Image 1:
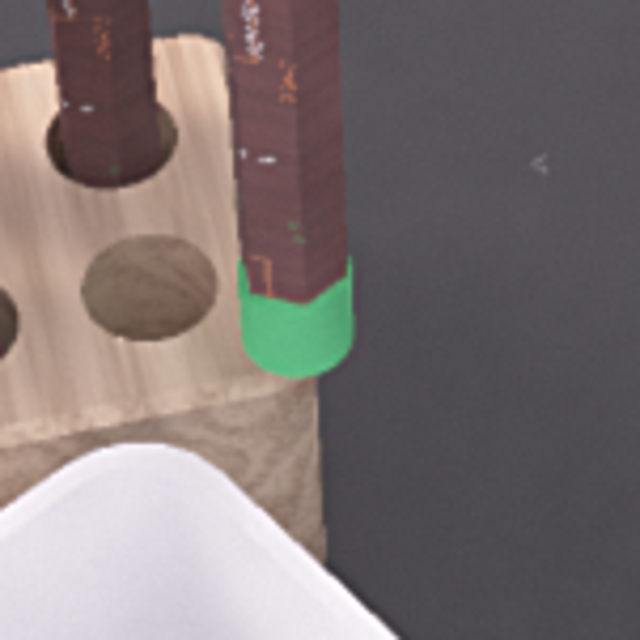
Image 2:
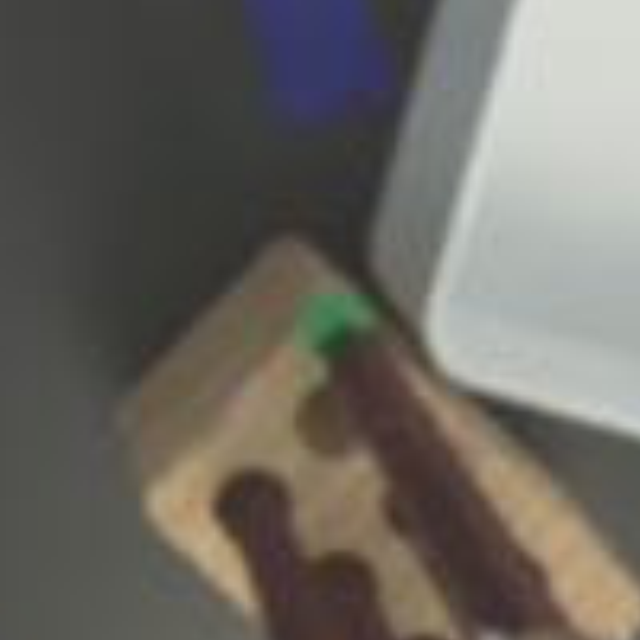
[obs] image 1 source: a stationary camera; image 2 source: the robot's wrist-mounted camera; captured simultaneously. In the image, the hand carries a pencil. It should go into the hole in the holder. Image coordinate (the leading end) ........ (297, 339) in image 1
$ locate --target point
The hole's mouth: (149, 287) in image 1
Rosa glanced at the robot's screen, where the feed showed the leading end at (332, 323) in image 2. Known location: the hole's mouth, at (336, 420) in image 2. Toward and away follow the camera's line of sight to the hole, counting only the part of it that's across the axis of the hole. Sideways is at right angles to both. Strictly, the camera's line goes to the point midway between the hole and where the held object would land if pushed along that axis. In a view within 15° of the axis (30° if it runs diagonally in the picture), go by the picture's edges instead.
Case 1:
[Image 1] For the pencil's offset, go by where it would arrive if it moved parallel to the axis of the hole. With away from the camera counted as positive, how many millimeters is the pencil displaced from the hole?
-9.3 mm

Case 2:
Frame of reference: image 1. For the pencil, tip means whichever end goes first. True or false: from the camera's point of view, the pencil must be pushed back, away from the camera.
True

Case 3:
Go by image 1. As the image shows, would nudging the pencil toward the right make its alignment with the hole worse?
Yes

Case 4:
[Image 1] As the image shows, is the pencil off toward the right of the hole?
Yes

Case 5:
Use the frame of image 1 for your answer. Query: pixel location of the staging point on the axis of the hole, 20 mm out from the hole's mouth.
(136, 153)

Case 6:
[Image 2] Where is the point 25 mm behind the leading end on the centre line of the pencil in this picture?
(372, 388)

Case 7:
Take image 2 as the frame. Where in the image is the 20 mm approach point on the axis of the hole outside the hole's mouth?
(367, 478)

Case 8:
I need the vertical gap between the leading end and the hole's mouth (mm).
1.9 mm

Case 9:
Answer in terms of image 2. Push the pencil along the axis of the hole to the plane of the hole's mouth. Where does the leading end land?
(329, 319)

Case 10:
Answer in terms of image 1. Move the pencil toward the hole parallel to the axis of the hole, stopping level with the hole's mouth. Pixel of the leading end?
(298, 351)
